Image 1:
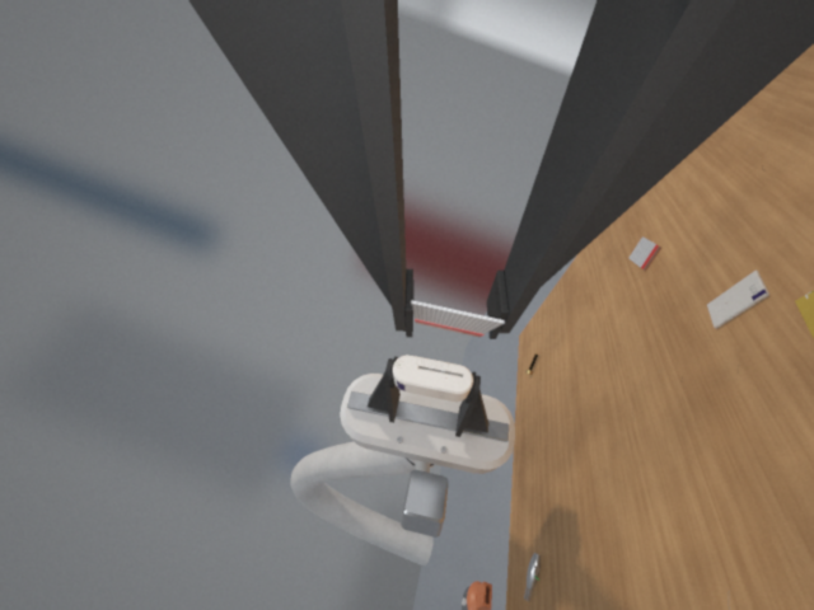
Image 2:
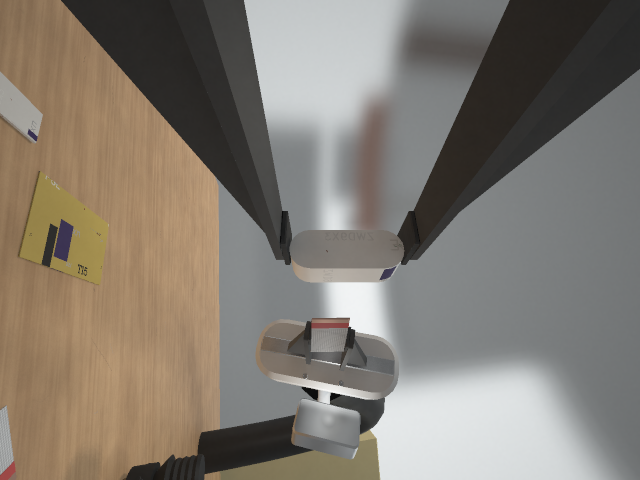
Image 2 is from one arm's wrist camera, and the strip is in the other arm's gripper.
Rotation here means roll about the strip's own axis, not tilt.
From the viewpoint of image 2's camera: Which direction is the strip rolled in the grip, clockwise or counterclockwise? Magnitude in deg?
counterclockwise, 12°
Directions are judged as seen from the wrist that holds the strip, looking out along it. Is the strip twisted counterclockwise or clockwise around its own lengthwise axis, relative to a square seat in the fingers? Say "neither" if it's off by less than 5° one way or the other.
clockwise
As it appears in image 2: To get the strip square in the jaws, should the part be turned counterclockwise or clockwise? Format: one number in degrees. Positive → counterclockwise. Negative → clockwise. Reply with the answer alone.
-12
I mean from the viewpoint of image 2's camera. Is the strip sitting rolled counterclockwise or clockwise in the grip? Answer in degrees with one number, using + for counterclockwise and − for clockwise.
12
